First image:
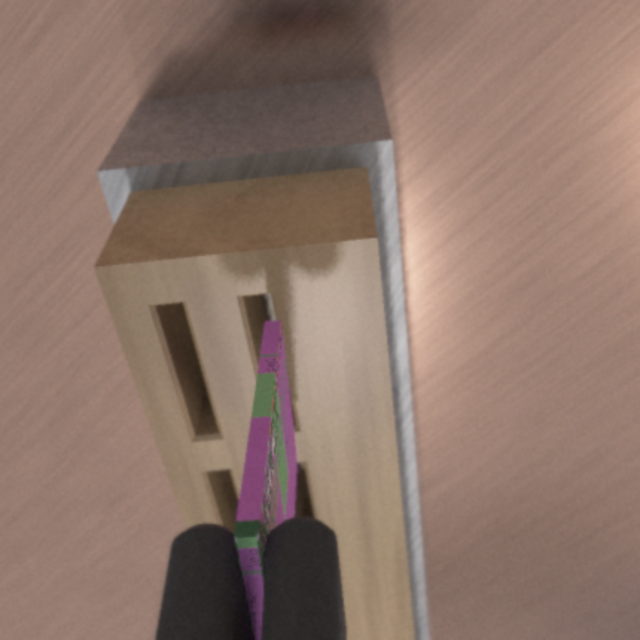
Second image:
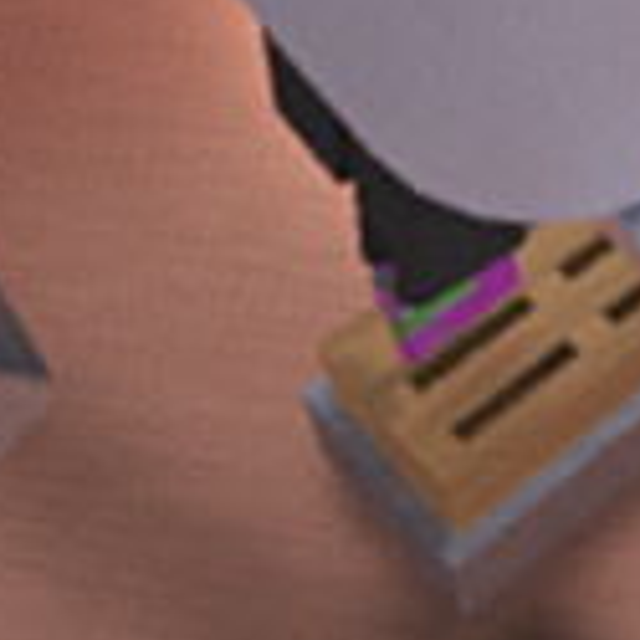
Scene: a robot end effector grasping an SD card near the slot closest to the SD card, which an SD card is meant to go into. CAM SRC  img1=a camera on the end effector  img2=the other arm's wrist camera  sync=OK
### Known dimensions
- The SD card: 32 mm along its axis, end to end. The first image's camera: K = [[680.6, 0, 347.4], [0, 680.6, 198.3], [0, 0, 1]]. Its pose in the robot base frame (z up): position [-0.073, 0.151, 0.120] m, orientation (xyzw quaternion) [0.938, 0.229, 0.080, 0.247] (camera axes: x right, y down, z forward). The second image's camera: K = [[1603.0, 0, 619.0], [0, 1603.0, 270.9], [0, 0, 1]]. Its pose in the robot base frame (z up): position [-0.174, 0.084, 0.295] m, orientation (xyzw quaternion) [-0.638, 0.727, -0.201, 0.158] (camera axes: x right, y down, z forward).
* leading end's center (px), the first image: (282, 392)
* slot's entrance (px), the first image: (271, 368)
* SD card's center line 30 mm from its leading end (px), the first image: (262, 604)
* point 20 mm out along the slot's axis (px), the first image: (260, 490)
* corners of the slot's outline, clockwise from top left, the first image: (241, 299), (270, 296), (296, 429), (271, 431)
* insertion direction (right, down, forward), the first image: [-0.04, -0.50, 0.87]
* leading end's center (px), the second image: (462, 321)
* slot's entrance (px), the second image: (470, 342)
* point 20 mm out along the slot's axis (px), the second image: (464, 285)
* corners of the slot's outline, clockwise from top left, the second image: (404, 378), (521, 292), (535, 306), (418, 393)
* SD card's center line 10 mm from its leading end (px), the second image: (454, 296)
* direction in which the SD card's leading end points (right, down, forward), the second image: [0.04, 0.44, 0.90]
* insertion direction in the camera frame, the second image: [-0.03, 0.49, 0.87]
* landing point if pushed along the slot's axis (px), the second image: (463, 335)
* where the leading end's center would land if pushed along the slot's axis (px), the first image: (283, 366)
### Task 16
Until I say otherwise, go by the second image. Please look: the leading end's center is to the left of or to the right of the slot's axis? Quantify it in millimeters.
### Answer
left, 1 mm
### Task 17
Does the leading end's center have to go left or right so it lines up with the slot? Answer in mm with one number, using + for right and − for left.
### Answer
1
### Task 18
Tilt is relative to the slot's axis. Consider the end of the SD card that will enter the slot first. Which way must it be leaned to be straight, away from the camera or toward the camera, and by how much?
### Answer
Toward the camera, 3°
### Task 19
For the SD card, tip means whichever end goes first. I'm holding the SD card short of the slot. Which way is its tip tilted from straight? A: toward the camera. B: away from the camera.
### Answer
B
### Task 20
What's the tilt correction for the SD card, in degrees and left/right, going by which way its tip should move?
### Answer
4° left
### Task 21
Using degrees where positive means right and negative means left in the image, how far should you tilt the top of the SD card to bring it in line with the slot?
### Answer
4°
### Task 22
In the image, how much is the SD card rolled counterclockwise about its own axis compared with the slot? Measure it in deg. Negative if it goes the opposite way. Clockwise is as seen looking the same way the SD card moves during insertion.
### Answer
-3
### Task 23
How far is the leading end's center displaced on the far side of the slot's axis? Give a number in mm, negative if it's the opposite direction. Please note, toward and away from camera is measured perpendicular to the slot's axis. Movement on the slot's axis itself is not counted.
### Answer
2
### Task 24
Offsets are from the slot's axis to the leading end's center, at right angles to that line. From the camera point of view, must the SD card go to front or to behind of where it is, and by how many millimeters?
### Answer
To front, 2 mm
